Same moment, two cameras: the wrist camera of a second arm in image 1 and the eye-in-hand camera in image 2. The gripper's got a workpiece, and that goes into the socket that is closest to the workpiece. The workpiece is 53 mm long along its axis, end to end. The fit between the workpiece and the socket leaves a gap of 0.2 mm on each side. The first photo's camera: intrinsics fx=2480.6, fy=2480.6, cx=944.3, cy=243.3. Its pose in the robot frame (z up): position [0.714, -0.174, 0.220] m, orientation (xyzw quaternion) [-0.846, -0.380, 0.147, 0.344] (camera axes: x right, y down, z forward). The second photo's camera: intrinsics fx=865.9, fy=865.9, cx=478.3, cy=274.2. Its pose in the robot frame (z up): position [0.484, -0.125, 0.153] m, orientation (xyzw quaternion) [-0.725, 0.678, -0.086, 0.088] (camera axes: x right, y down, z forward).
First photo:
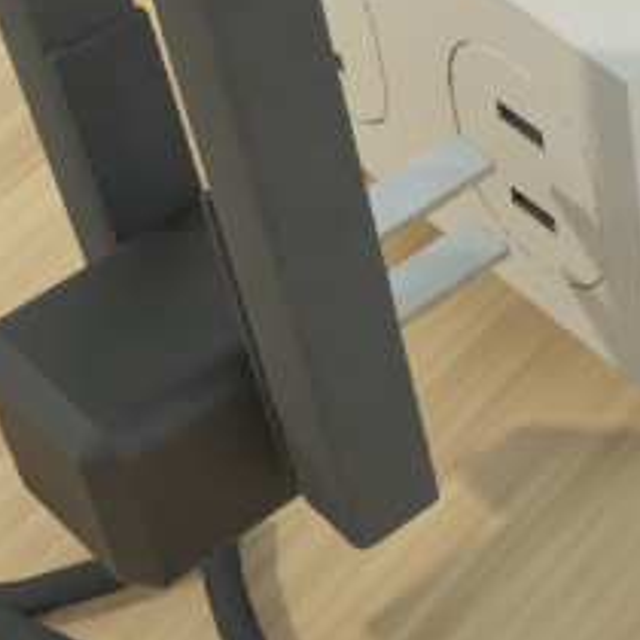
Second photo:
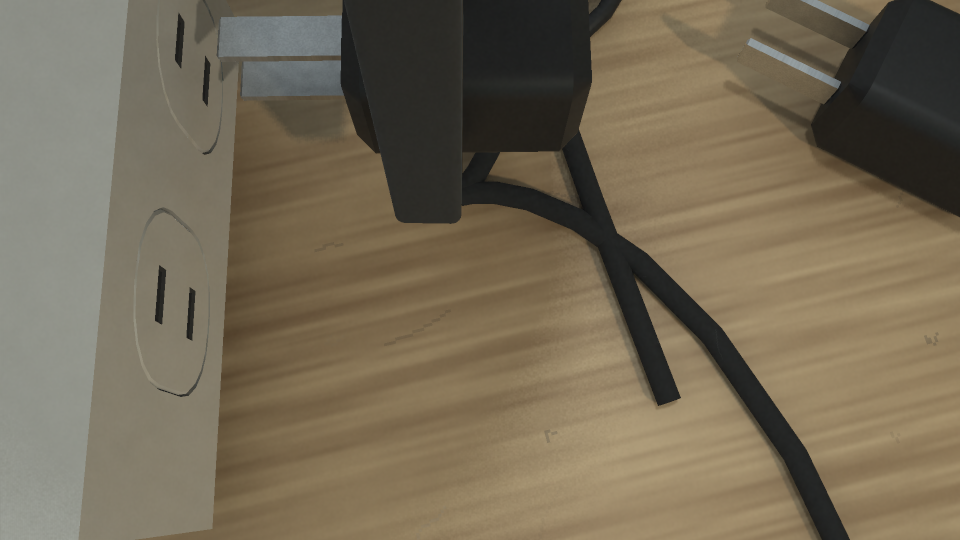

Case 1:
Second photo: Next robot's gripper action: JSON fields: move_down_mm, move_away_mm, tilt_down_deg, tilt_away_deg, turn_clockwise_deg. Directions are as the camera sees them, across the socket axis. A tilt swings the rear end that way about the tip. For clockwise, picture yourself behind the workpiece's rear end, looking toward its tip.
{"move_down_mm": 0.1, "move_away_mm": 0.2, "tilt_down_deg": 0, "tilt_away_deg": 0, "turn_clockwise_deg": 0}
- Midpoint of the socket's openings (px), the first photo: (527, 168)
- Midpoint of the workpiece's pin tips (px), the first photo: (485, 193)
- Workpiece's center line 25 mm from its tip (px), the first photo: (291, 319)
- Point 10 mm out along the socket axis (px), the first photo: (453, 216)
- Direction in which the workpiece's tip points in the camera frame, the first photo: [0.69, -0.52, 0.51]
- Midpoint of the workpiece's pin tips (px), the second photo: (230, 60)
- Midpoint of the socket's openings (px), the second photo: (193, 62)
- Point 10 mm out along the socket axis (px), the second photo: (260, 61)
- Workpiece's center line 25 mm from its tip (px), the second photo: (396, 58)
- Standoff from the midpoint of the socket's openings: 5.6 mm
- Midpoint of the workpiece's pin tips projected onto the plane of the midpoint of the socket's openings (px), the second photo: (193, 61)
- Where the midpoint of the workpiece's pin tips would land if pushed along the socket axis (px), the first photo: (526, 167)
